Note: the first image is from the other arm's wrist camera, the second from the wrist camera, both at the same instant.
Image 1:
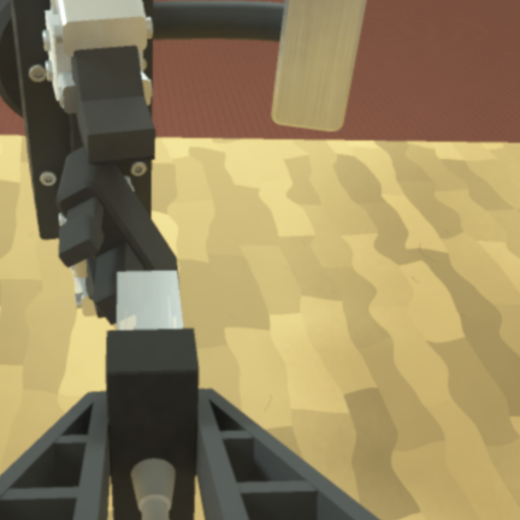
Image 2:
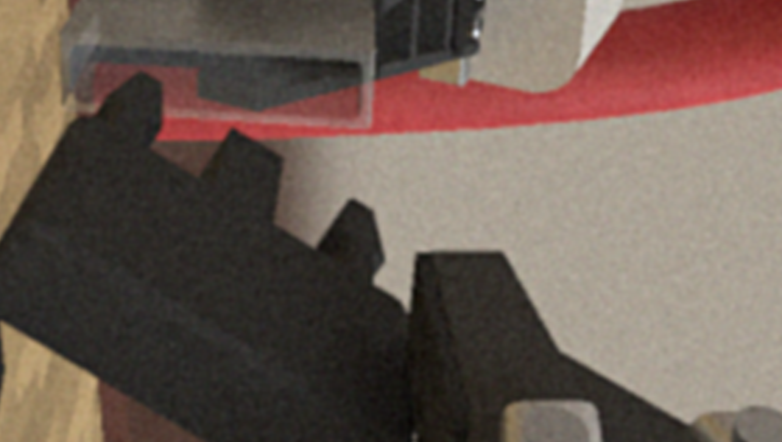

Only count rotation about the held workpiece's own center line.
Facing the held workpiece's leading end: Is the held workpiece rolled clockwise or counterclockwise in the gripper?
Counterclockwise
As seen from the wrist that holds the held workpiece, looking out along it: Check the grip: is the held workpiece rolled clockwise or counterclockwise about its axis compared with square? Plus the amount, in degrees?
Clockwise, 30 deg
